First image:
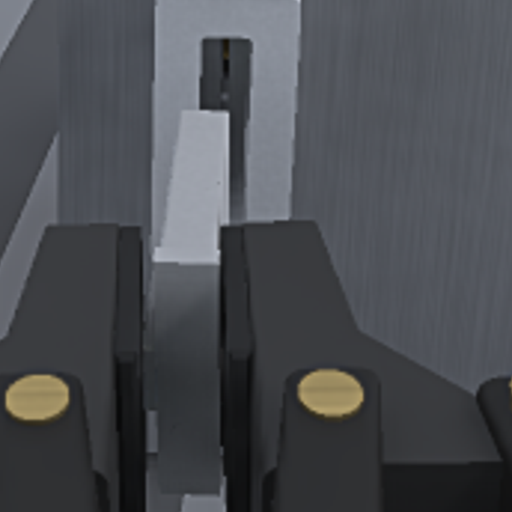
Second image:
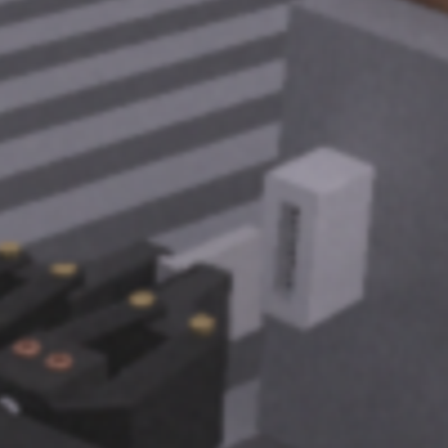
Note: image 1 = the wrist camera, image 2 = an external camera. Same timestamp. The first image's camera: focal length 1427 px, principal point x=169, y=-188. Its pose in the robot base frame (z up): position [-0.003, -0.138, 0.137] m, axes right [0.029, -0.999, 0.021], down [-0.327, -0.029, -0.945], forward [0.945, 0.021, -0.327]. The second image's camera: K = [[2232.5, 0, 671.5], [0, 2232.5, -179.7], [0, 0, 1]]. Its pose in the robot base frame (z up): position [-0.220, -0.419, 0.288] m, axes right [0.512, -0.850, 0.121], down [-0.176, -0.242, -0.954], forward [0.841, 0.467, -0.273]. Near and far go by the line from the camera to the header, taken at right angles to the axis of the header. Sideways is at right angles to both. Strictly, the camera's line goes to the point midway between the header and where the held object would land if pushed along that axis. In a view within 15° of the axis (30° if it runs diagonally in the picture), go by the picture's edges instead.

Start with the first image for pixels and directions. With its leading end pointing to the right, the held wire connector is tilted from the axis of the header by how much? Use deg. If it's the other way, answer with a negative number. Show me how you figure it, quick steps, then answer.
Leading end at x=205, y=206
20 mm back along its center line: x=192, y=338
If it were straight, that would be at x=204, y=337
The difference has a component of 11.9 px to the left
At about 11.14 px/mm, that's 11.9 / 11.14 = 1.1 mm
Its back end leans asin(1.1 / 20) = 3° that way, so its leading end points to the right
Answer: 3
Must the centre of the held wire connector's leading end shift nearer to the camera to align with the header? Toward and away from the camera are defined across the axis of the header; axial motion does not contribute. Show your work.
The first image: leading end at x=205, y=206, header at x=223, y=134
The second image: leading end at x=253, y=276, header at x=286, y=251
Let g be the gap along the axis, d the offset away from the first image's camera, and s the offset to the right in the first image
s ≈ -1.9 mm
In the first image it looks 7.3 mm out along the axis: 0.53 g + 0.85 d + 0.01 s = 7.3
In the second image it looks 1.5 mm across the axis (down is positive): 0.78 d + 0.62 s = 1.5
Solving: g = 8.3 mm, d = 3.4 mm
Answer: yes
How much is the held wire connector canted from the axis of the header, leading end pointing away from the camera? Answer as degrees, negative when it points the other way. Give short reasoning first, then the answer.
If it were straight, the held wire connector would be seen about 35° from end-on
It's seen about 35° from end-on
Its back end leans 35 - 35 = 0°
Answer: 0
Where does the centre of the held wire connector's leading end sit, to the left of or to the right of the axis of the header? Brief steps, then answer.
Leading end at x=205, y=206, header at x=223, y=134
Gap along the axis ≈ 8.3 mm
Pushed straight in, it lands at x=205, y=162
Its miss has a component of 17.6 px to the left
Scale that way ≈ 9.26 px/mm
Offset = 17.6 / 9.26 = 1.9 mm
Answer: left
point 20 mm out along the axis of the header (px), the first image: x=224, y=248
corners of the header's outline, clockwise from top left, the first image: x=201, y=36, x=252, y=38, x=244, y=227, x=195, y=226
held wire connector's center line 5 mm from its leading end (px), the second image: x=236, y=284
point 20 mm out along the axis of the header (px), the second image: x=223, y=283
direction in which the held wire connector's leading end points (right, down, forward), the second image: [0.56, -0.17, 0.81]
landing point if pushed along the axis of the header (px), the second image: x=278, y=263
